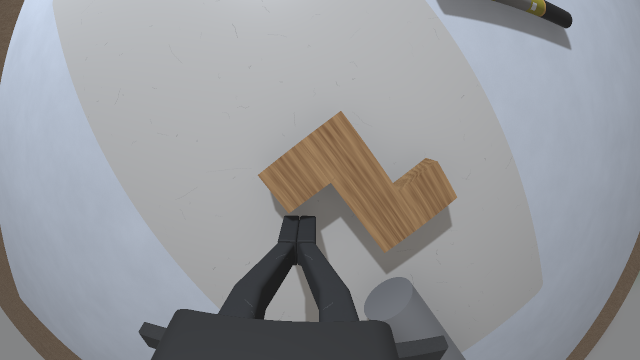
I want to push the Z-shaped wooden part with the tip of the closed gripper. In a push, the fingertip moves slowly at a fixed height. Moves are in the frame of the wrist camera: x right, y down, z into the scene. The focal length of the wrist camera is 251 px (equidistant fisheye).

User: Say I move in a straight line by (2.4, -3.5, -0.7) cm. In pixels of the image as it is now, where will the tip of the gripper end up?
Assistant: (342, 166)

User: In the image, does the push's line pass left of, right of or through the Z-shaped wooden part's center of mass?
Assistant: Left of it

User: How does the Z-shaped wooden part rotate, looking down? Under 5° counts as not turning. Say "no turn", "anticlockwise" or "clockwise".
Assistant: clockwise
